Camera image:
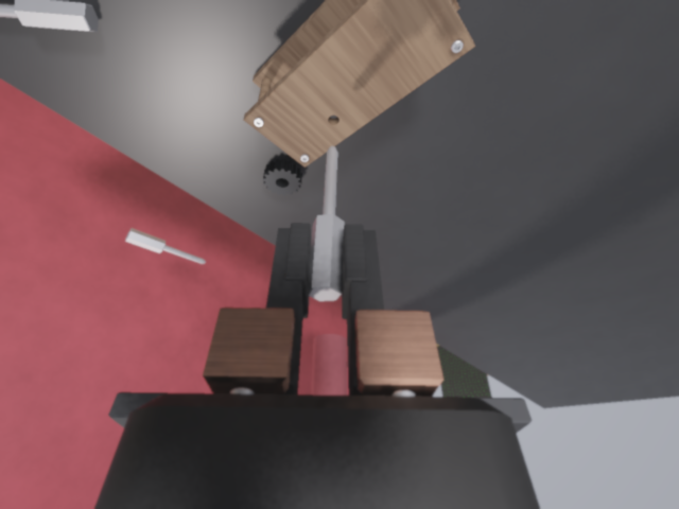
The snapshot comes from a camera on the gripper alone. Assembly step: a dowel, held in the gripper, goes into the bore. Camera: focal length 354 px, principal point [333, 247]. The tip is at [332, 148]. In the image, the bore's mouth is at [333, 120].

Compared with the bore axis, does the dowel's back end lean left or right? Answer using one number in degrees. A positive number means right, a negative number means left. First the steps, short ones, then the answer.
Tip at [332, 148]
50 mm back along its center line: [327, 241]
If it were straight, that would be at [331, 240]
The difference has a component of 3.7 px left
At about 2.68 px/mm, that's 3.7 / 2.68 = 1.4 mm
Its back end leans asin(1.4 / 50) = 2° that way, so its tip points right
=> -2
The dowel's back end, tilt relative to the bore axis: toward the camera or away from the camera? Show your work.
If it were straight, the dowel would be seen about 41° from end-on
It's seen about 43° from end-on
Its back end leans 43 - 41 = 2° away from the camera, so its tip points toward the camera
=> Away
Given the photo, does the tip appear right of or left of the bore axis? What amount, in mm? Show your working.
Tip at [332, 148], bore at [333, 120]
Gap along the axis ≈ 23.1 mm
Pushed straight in, it lands at [332, 116]
Its miss has a component of 0.7 px left
Scale that way ≈ 2.05 px/mm
Offset = 0.7 / 2.05 = 0.3 mm
=> Left, 0.3 mm
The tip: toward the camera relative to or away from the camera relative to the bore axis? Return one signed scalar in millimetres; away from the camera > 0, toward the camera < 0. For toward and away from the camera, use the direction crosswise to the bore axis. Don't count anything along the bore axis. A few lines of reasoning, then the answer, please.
Tip at [332, 148], bore at [333, 120]
Gap along the axis ≈ 23.1 mm
Pushed straight in, it lands at [332, 116]
Its miss has a component of 4.1 px toward the camera
Scale that way ≈ 1.75 px/mm
Offset = 4.1 / 1.75 = 2.3 mm
=> -2.3
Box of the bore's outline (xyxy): [327, 115, 339, 125]
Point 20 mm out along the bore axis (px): [333, 147]
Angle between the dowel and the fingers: 11°
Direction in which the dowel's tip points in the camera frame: [0.04, -0.85, 0.53]
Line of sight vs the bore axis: 37°
